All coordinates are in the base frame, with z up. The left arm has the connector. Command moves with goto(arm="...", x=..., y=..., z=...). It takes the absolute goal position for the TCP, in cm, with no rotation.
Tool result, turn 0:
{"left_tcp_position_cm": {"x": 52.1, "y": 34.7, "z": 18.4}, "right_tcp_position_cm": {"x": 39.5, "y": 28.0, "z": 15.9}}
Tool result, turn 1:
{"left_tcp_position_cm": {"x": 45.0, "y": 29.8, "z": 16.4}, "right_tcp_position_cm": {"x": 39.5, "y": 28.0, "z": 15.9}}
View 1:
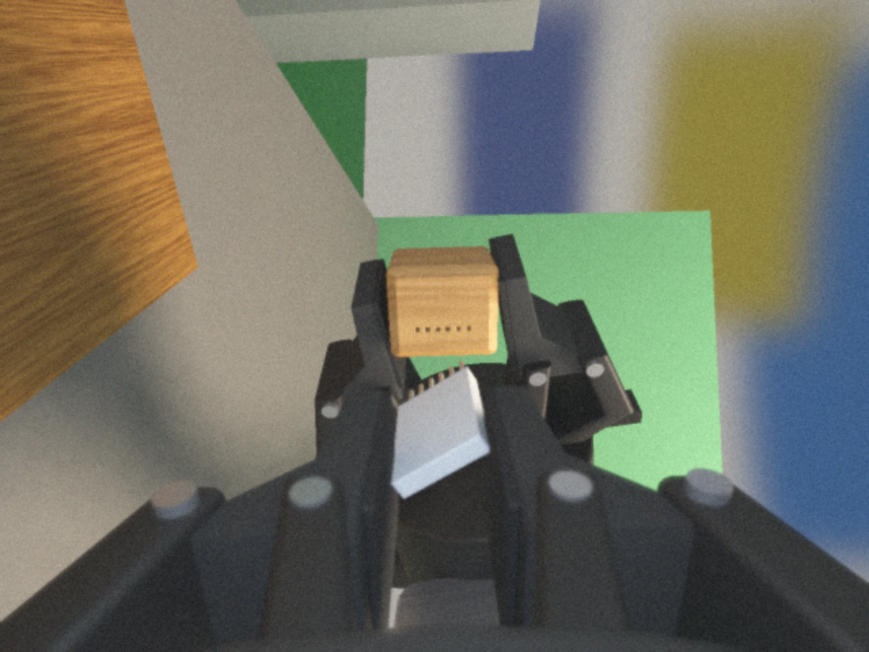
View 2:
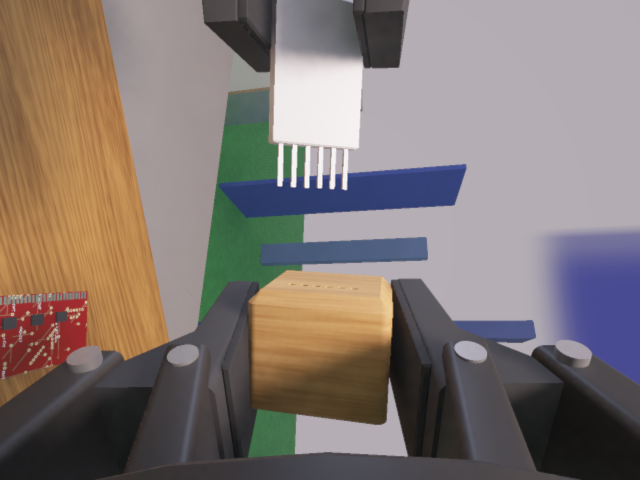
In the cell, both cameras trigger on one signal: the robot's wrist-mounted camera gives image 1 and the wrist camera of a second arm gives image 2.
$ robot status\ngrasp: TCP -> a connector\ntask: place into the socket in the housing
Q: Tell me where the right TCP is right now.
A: {"x": 39.5, "y": 28.0, "z": 15.9}
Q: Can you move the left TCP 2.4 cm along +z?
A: goto(arm="left", x=45.0, y=29.8, z=18.8)
